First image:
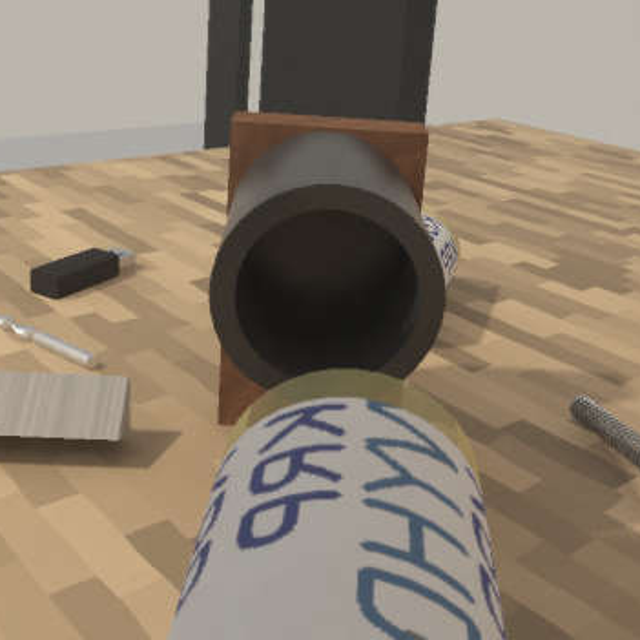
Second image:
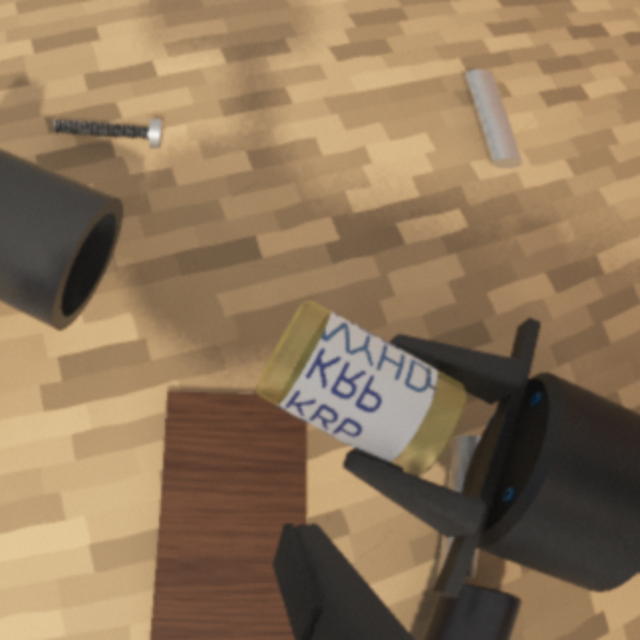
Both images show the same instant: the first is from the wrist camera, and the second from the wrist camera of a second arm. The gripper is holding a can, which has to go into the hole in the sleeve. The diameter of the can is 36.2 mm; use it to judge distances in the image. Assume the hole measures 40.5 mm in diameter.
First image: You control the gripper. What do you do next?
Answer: Swing the can's rear end 5° to the right, pivoting on its leading end. Shift the can 2 mm to the left. Then guide it straight in.
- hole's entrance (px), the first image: (327, 298)
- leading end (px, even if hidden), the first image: (348, 476)
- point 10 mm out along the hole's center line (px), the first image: (328, 316)
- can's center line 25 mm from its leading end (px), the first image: (340, 601)
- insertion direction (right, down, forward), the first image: [0.01, -0.27, 0.96]
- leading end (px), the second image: (279, 344)
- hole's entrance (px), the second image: (89, 265)
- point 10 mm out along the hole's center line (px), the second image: (114, 276)
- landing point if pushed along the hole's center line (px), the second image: (91, 259)
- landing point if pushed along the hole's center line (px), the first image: (335, 293)
